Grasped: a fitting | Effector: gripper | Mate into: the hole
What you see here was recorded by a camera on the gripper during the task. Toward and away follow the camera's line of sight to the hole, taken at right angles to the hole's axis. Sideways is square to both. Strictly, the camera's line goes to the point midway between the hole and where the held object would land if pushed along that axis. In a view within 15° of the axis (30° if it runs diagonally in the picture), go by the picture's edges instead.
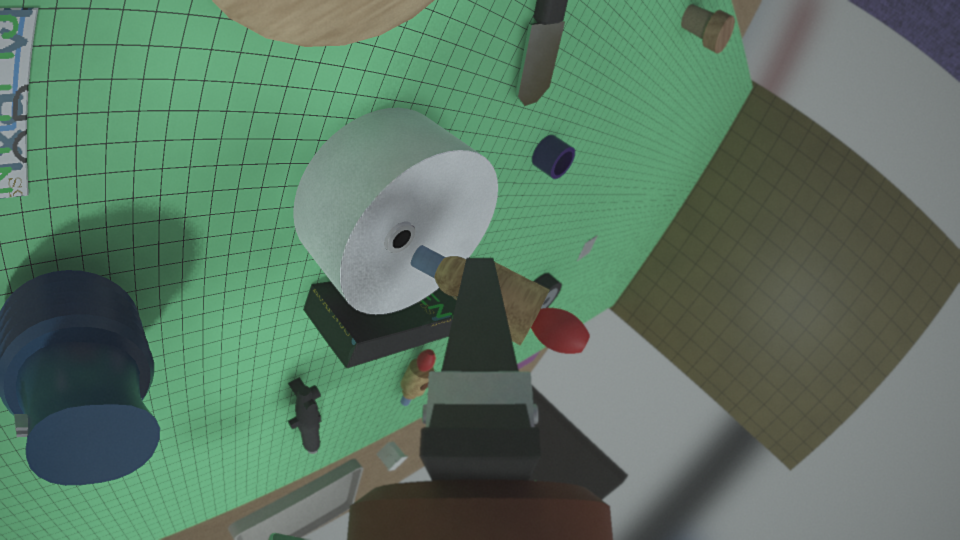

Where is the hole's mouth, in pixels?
[401, 239]
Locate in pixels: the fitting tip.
[416, 255]
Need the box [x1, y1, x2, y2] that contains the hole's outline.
[392, 229, 410, 248]
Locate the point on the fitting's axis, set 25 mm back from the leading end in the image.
[480, 289]
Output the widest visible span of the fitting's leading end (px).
23
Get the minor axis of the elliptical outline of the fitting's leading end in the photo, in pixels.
6
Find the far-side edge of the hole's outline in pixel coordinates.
[406, 243]
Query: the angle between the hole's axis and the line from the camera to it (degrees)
55
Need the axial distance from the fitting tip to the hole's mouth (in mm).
11.6
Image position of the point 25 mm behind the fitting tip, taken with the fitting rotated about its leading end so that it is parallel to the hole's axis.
[464, 302]
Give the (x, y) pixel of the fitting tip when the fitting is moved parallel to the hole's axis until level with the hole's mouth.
[397, 236]
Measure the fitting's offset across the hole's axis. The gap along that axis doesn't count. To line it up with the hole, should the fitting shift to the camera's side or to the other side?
the other side
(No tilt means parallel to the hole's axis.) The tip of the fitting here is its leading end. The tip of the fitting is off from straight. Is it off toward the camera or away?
toward
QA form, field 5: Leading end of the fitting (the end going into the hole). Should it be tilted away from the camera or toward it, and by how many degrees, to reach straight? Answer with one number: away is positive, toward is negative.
15°
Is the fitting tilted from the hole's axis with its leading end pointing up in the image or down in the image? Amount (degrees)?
16° down
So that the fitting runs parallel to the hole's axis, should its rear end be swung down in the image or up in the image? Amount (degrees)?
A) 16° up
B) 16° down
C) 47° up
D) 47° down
B
